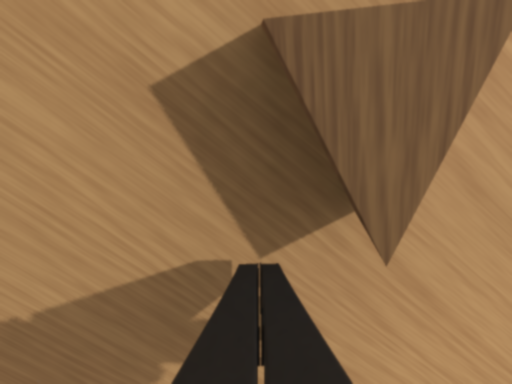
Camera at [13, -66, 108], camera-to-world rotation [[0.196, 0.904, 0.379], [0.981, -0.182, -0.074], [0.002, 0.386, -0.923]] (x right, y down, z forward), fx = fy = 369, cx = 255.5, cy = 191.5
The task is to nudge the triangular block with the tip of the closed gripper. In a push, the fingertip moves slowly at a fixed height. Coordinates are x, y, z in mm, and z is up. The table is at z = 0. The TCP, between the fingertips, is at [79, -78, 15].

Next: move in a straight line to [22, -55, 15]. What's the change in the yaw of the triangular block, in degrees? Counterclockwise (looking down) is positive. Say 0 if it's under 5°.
-25

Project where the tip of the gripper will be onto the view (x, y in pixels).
[306, 69]

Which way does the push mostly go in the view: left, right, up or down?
up

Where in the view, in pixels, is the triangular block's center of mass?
[370, 97]
